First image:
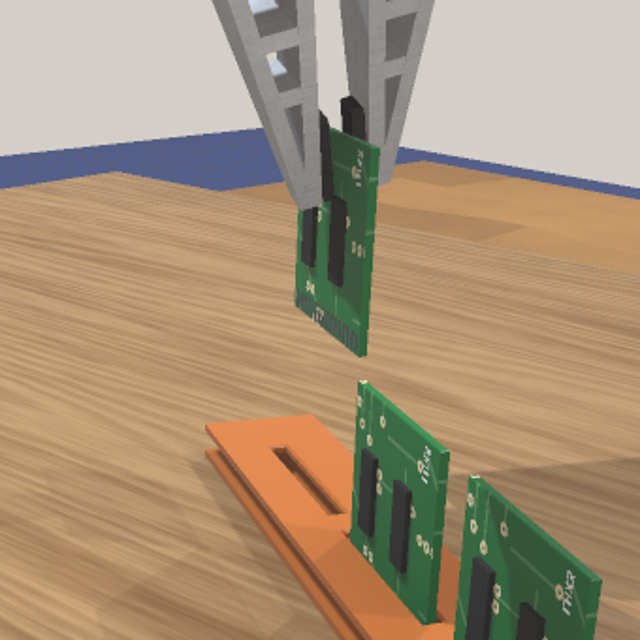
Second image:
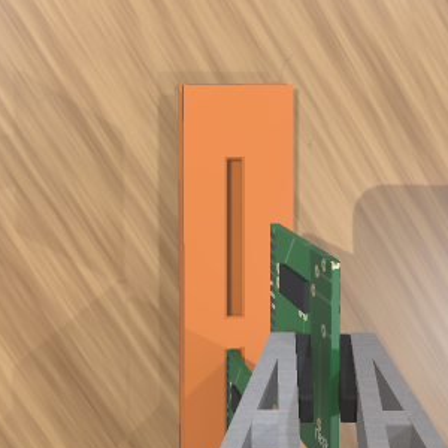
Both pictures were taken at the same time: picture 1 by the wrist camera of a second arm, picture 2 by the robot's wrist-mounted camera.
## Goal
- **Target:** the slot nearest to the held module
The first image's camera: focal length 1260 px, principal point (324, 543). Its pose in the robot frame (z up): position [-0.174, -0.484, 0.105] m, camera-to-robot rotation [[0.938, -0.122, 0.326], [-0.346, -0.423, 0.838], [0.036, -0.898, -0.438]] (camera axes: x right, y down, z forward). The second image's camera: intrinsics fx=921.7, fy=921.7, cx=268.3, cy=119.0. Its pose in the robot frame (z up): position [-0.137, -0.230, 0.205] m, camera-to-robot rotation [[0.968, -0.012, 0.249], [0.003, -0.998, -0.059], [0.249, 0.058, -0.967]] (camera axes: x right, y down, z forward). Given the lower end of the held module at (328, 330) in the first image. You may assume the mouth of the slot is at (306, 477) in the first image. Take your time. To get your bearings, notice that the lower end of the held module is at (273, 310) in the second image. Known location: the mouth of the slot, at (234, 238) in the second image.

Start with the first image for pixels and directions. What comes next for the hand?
Shift the held module 3 mm to the left and 7 mm further from the camera. Then push it straight in.
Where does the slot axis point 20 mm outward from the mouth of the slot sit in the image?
(309, 381)
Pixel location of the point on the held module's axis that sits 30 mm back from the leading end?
(337, 159)
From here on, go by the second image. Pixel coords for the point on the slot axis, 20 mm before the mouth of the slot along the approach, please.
(256, 256)
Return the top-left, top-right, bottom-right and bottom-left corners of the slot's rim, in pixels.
(227, 159), (242, 158), (242, 316), (227, 317)
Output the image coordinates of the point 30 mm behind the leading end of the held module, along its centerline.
(325, 360)
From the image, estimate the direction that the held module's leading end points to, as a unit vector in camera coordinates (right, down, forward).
[-0.26, -0.06, 0.96]
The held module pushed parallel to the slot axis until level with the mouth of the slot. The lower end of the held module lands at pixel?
(236, 273)
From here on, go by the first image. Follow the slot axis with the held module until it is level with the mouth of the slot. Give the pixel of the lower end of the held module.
(322, 492)
